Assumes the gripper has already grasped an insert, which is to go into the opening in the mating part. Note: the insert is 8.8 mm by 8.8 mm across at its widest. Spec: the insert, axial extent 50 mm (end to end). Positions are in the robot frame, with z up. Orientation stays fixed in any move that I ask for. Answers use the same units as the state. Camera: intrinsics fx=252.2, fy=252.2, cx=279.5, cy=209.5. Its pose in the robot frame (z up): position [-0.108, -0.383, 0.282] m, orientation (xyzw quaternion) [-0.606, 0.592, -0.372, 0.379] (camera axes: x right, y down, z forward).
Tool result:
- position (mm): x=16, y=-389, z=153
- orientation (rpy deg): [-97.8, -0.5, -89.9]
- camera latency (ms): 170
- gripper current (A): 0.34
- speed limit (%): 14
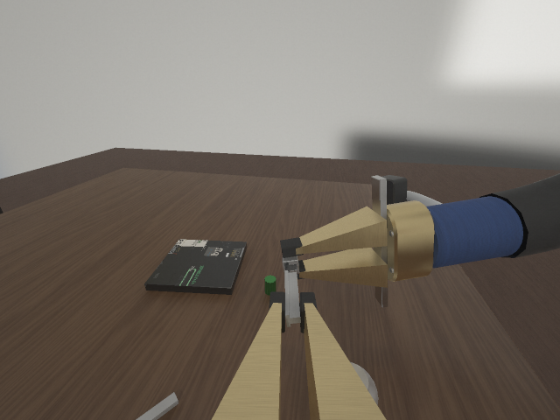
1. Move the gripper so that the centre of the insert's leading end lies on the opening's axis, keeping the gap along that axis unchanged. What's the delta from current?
x=0, y=0, z=0
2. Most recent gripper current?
0.34 A
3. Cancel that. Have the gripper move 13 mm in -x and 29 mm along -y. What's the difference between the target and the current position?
x=-13, y=-29, z=0
